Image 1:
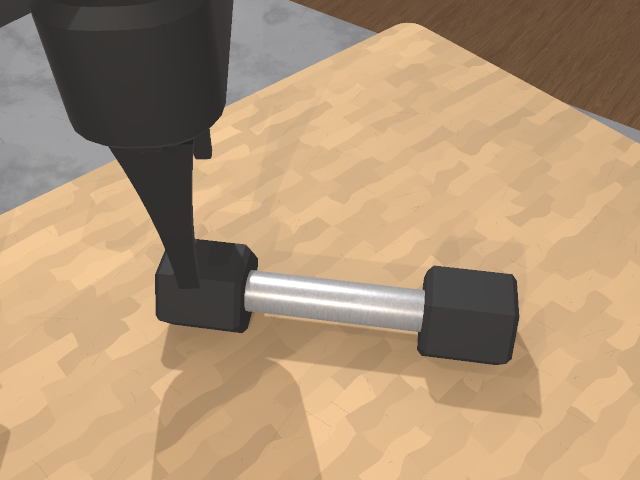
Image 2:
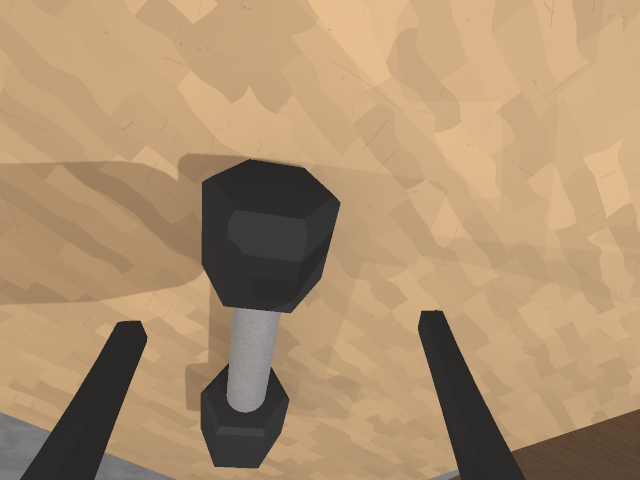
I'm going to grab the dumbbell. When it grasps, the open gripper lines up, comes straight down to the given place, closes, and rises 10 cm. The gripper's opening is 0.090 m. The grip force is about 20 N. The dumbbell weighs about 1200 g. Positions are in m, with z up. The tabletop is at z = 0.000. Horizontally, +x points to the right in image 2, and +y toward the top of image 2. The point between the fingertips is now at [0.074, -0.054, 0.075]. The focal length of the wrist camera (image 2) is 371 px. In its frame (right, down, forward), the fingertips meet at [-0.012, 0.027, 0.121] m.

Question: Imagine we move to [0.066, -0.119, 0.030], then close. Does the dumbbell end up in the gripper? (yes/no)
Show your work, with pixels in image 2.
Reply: Open fingertips: [192, 345] and [363, 339]
Their height above the table: 0.030 m
Way in: clear.
The fingers overlap it by 0.006 m from their tips.
They meet a corner or a slope.
That's too steep for friction to hold.
Answer: no
